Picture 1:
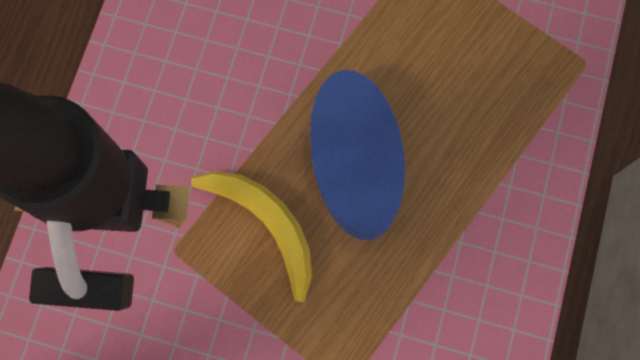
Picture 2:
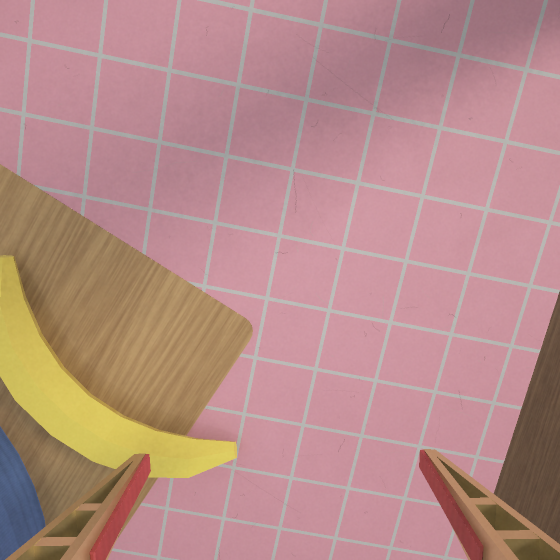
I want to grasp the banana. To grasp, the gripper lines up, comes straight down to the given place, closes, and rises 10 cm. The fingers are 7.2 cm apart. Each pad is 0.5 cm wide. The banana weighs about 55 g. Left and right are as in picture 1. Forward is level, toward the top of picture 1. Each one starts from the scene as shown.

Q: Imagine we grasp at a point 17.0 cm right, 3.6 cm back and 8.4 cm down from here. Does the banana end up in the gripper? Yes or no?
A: No

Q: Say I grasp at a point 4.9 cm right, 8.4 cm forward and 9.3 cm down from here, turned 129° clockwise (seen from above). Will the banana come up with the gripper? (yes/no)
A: no

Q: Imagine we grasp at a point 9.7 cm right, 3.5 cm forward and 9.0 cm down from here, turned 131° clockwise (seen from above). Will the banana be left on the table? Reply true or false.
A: false

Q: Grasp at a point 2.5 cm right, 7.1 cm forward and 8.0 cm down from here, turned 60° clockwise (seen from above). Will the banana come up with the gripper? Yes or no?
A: No

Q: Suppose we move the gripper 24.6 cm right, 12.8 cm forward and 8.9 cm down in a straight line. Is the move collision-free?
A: No

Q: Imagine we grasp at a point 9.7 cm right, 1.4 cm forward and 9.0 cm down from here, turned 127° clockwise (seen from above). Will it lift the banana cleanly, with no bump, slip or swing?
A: Yes.

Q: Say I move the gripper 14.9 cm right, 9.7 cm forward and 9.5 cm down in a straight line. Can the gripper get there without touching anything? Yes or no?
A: No
